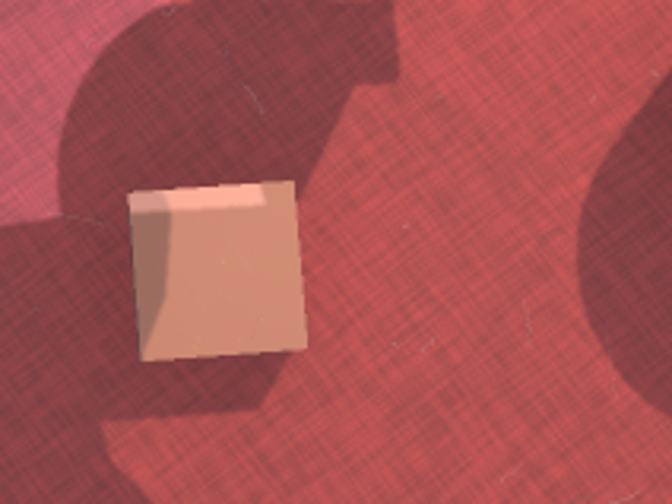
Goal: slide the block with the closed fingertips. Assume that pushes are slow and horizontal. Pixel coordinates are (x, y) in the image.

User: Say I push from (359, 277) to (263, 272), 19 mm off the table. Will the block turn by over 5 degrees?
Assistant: No.
